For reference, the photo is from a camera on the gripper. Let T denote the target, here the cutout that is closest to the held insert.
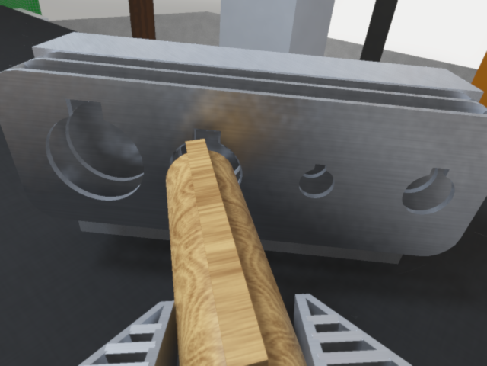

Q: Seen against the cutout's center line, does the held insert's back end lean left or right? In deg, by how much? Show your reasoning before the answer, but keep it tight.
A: Tip at x=200, y=179
50 mm back along its center line: x=219, y=263
If it were straight, that would be at x=174, y=263
The difference has a component of 43.2 px right
At about 3.02 px/mm, that's 43.2 / 3.02 = 14.3 mm
Its back end leans asin(14.3 / 50) = 17° that way, so its tip points left
Answer: 17° right
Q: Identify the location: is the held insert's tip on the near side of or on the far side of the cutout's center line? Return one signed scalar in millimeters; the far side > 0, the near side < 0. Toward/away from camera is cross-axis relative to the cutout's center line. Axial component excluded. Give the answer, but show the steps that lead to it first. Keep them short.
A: Tip at x=200, y=179, cutout at x=205, y=172
Gap along the axis ≈ 10.6 mm
Pushed straight in, it lands at x=204, y=167
Its miss has a component of 4.5 px to the near side
Scale that way ≈ 1.73 px/mm
Offset = 4.5 / 1.73 = 2.6 mm
Answer: -2.6
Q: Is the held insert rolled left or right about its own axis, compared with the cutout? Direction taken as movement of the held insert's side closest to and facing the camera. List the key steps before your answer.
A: Across its tip, its midline runs from x=166, y=185 to x=233, y=174
Matched to the cutout, that would run from x=166, y=181 to x=233, y=177
So it's rolled about 7° left
Answer: left
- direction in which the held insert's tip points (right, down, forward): [-0.23, -0.57, 0.79]
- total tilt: 17°
